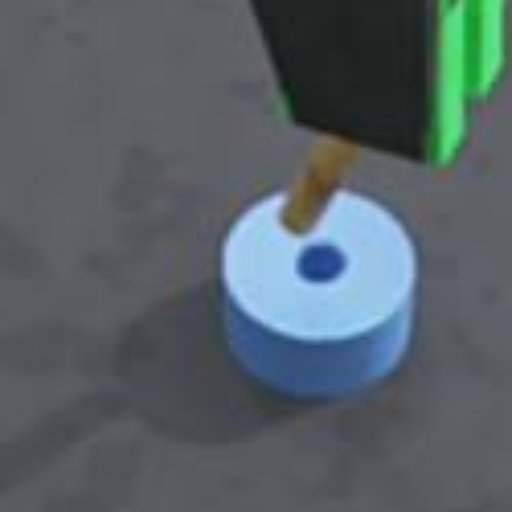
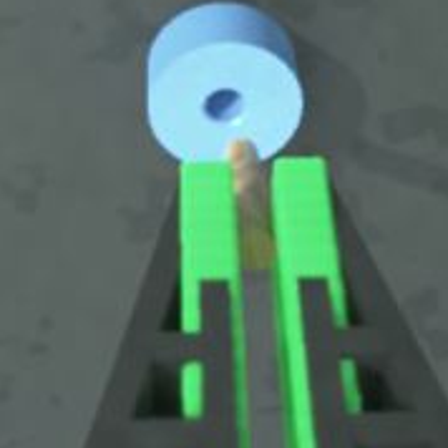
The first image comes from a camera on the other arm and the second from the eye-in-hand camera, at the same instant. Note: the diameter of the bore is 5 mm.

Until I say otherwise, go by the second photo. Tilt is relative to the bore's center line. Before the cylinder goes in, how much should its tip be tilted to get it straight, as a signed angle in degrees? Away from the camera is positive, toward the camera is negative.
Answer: -19°
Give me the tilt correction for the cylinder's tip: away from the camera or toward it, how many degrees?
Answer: Toward the camera, 19°
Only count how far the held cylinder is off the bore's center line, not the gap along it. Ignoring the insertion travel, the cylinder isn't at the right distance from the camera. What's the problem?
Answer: It's too far from the camera.
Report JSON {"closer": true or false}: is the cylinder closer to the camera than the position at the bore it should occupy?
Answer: {"closer": false}
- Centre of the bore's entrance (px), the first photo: (318, 261)
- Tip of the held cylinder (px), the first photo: (297, 219)
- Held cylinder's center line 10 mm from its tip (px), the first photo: (330, 163)
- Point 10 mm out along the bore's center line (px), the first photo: (321, 194)
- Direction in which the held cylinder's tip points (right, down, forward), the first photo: [-0.29, 0.65, 0.70]
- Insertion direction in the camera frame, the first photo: [0.01, 0.77, 0.64]
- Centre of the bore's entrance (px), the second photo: (225, 107)
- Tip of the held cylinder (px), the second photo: (242, 154)
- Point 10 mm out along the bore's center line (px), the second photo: (230, 157)
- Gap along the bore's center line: 7 mm
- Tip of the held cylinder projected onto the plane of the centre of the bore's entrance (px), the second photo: (238, 119)
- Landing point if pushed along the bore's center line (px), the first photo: (295, 266)
